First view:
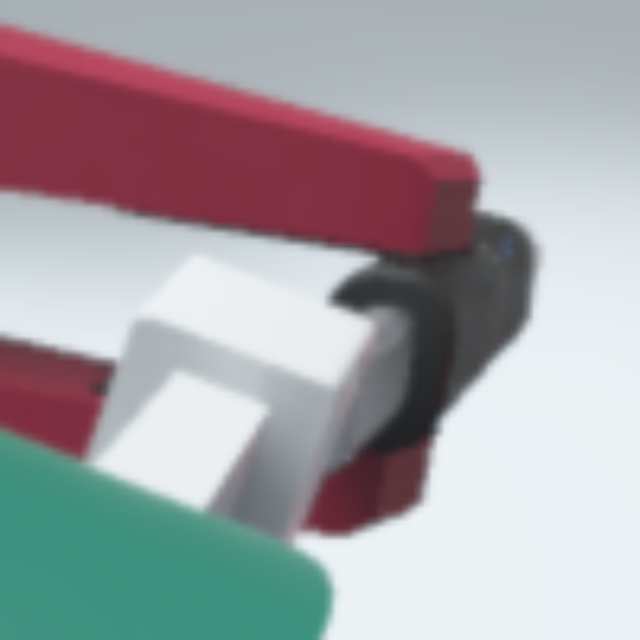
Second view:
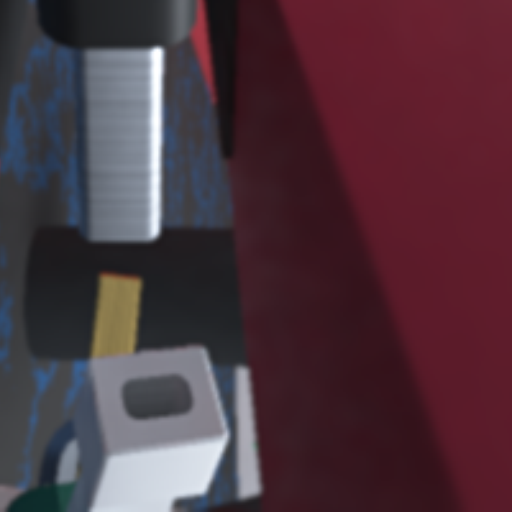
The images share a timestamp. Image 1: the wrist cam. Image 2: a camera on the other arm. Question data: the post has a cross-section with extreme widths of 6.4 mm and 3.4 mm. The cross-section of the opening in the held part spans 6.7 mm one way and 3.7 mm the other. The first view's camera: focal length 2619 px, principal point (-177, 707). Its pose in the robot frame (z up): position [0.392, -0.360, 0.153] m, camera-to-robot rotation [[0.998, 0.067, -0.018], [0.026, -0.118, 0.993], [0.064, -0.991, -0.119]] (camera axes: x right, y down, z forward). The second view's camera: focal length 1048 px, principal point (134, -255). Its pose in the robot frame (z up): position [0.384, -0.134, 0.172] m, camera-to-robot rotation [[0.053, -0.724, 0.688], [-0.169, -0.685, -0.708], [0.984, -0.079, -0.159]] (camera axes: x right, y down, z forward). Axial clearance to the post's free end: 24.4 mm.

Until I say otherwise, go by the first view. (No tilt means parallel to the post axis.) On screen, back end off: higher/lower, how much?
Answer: Lower, 11°
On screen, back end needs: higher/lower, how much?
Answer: Higher, 11°
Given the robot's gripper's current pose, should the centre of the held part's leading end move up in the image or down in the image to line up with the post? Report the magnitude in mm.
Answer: down, 3.3 mm
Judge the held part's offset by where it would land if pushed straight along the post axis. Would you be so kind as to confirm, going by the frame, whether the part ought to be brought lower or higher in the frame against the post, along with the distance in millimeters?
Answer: Lower, 3.3 mm
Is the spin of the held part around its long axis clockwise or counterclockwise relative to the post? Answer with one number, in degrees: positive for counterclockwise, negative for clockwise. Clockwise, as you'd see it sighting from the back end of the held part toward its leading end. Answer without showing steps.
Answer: -12
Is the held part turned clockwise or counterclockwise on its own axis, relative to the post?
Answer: clockwise
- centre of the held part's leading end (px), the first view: (241, 407)
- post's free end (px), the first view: (321, 410)
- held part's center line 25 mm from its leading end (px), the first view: (87, 625)
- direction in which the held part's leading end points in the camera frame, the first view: [0.35, -0.41, 0.84]
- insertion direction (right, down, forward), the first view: [0.34, -0.23, 0.91]
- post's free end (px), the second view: (119, 221)
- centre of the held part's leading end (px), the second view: (157, 396)
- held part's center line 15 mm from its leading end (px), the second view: (127, 482)
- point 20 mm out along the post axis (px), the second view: (120, 366)
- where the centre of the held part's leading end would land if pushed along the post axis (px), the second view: (160, 222)
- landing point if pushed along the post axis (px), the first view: (329, 346)
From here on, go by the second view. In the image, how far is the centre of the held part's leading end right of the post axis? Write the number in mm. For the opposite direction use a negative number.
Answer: 3.3
